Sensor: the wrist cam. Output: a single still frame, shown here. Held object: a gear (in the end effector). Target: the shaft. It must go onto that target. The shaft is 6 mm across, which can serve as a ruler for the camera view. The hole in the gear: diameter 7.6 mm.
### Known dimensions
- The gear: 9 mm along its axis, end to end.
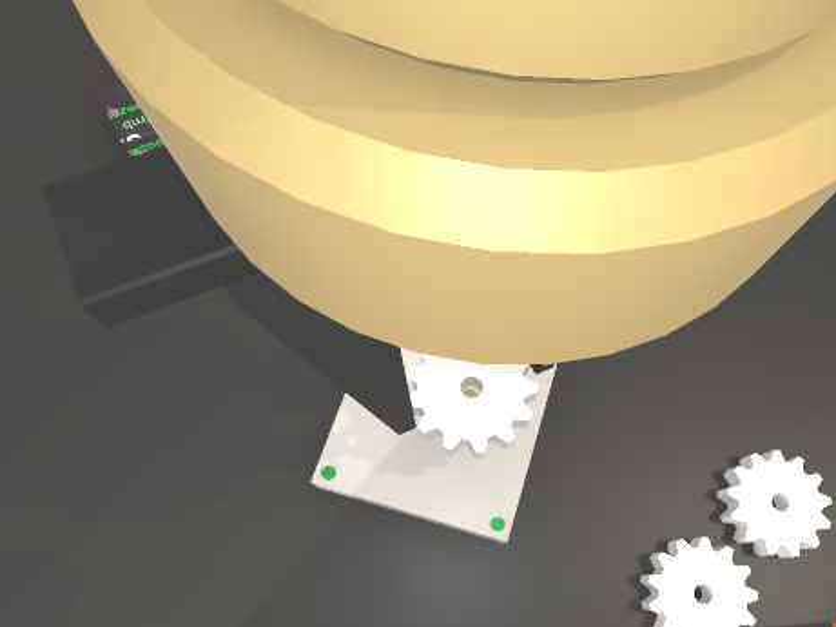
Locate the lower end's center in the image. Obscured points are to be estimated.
[470, 396]

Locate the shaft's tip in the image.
[470, 397]

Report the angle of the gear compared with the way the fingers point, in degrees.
0 degrees

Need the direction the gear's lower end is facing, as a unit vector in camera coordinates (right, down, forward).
[-0.07, 0.25, 0.97]

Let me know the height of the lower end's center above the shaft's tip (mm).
3.2 mm

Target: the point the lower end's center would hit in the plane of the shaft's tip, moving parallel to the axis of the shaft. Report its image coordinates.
[470, 399]

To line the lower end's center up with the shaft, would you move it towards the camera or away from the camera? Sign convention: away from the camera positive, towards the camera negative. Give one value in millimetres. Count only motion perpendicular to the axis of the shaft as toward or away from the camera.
0.7

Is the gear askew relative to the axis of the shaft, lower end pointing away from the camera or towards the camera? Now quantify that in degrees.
0 degrees
